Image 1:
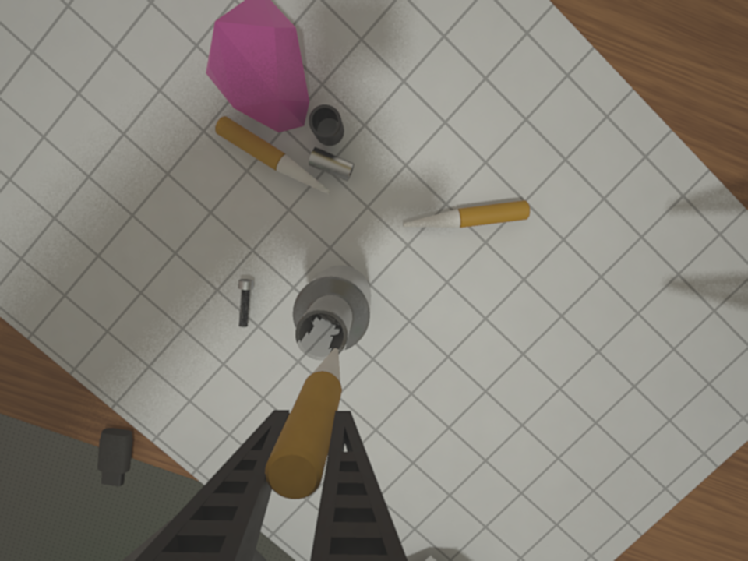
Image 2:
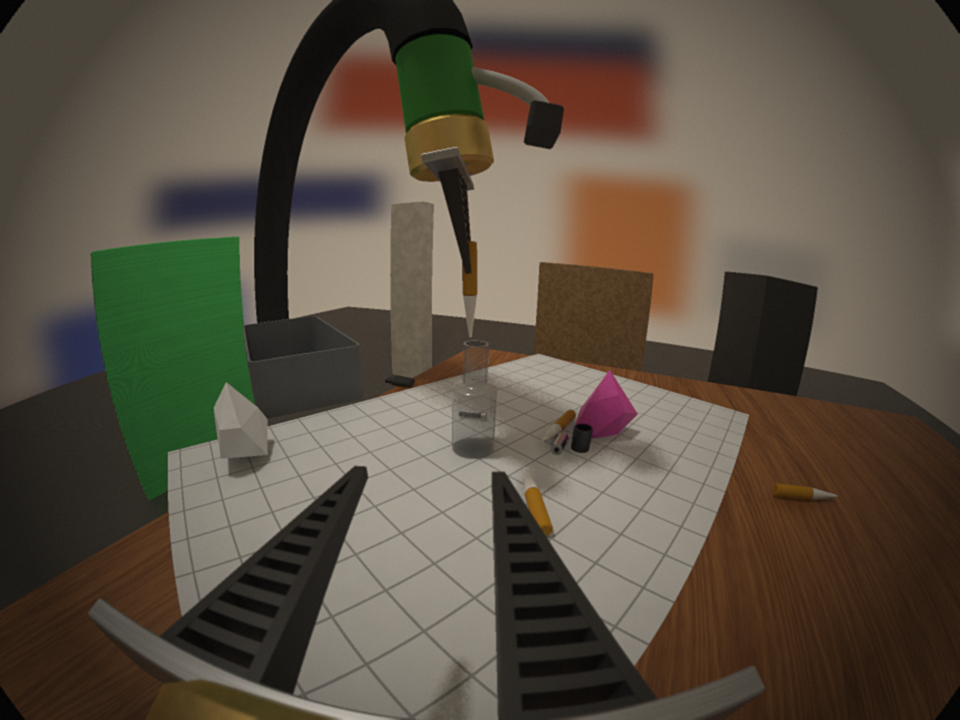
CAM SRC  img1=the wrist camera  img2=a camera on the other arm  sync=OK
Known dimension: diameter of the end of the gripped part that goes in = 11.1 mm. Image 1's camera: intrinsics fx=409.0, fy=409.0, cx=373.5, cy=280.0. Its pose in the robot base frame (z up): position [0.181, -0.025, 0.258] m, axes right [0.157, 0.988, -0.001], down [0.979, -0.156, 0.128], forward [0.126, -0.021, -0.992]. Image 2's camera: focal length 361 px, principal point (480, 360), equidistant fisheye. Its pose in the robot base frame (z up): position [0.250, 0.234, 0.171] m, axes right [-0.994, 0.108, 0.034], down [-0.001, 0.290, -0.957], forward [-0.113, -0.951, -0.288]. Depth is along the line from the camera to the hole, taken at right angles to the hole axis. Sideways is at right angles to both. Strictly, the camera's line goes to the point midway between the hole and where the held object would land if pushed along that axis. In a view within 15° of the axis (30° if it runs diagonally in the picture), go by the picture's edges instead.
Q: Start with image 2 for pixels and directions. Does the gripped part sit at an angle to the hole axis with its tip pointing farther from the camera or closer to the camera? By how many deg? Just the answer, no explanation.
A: 1° closer

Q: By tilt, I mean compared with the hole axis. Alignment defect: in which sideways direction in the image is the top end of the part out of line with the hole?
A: Left

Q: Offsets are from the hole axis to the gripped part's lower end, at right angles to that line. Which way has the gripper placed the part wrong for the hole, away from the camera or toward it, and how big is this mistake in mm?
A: Toward the camera, 6.1 mm.
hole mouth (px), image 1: (321, 335)
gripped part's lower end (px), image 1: (335, 351)
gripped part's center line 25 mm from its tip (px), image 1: (326, 377)
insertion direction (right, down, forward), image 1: [0.00, -0.13, 0.99]
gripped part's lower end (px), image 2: (470, 337)
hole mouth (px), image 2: (476, 343)
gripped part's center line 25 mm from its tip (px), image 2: (470, 306)
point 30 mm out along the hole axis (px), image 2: (477, 307)
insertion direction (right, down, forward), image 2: [-0.03, 0.96, 0.29]
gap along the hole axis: 6.8 mm
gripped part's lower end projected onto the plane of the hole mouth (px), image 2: (470, 345)
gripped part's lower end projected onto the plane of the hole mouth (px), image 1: (337, 346)

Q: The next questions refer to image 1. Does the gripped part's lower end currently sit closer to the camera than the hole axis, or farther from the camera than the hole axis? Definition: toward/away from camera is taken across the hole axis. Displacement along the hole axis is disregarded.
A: farther

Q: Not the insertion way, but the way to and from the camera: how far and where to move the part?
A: 1.8 mm closer to the camera
